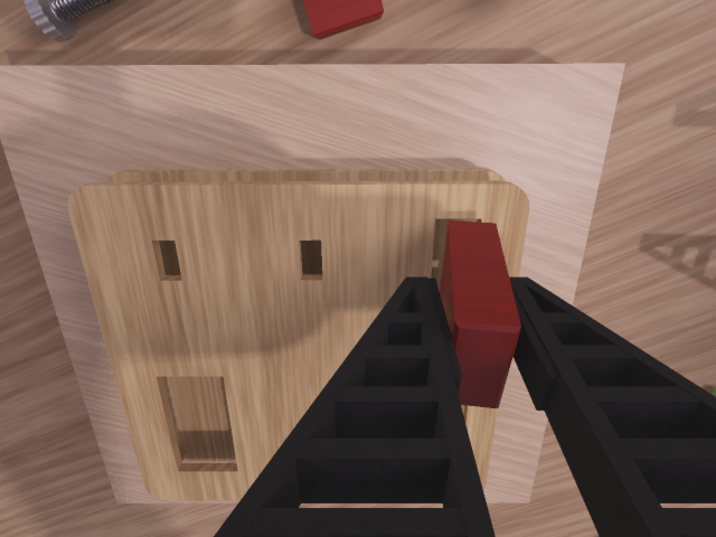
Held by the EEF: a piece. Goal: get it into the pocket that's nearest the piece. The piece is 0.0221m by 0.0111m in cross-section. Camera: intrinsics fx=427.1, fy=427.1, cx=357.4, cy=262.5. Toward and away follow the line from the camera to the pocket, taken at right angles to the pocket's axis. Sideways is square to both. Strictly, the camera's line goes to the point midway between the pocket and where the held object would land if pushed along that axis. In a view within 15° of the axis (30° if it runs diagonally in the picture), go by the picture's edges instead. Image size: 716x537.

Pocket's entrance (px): (454, 260)
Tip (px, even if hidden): (465, 258)
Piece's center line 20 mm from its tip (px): (471, 310)
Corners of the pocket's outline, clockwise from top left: (435, 218), (481, 218), (472, 298), (429, 298)
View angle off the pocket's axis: 26°
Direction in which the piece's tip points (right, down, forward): [0.14, -0.57, 0.81]
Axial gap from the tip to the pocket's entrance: 3.0 mm
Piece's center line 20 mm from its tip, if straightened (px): (487, 294)
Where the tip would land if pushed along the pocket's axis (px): (463, 253)

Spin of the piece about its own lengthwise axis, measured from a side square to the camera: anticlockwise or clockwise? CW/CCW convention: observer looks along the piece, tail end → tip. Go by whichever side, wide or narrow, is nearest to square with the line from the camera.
Clockwise

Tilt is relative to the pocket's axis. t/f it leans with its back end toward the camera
false

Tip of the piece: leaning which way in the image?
Right

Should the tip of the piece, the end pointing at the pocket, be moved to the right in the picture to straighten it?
No
